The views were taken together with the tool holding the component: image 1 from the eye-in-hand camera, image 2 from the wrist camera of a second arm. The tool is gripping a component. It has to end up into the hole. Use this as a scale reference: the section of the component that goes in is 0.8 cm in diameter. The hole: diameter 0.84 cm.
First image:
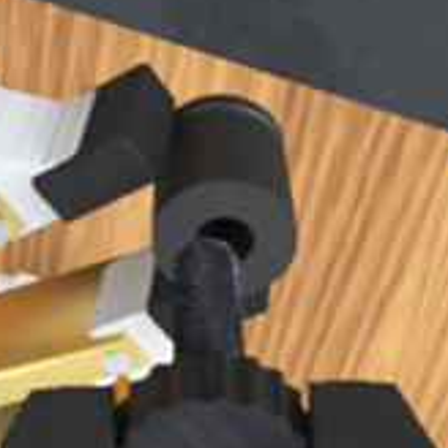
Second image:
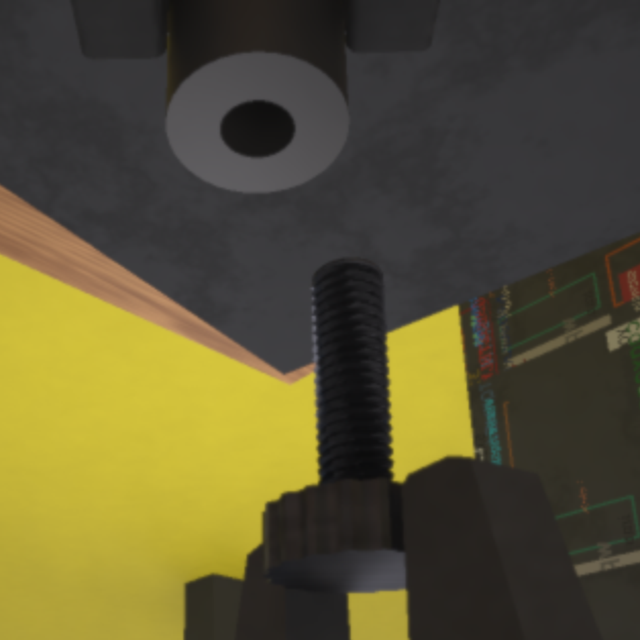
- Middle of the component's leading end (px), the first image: [205, 262]
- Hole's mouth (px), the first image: [224, 241]
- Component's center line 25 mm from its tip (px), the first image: [210, 410]
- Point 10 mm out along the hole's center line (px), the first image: [226, 286]
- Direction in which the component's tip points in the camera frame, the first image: [0.03, -0.57, 0.82]
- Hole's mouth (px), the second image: [257, 130]
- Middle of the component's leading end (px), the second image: [347, 277]
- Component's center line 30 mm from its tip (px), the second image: [358, 543]
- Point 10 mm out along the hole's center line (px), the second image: [258, 207]
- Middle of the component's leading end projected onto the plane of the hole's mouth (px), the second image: [340, 146]
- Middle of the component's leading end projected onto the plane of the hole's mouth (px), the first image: [202, 185]
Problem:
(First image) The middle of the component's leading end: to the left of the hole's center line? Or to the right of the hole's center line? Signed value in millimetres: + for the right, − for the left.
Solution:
-3
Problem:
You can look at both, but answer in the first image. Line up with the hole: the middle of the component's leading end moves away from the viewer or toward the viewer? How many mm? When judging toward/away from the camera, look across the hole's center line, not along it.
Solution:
Away, 10 mm
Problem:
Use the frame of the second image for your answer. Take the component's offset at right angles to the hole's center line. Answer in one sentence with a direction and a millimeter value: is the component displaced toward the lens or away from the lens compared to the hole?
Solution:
It is displaced 3 mm away from the lens.
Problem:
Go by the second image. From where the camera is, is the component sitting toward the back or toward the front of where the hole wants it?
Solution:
back
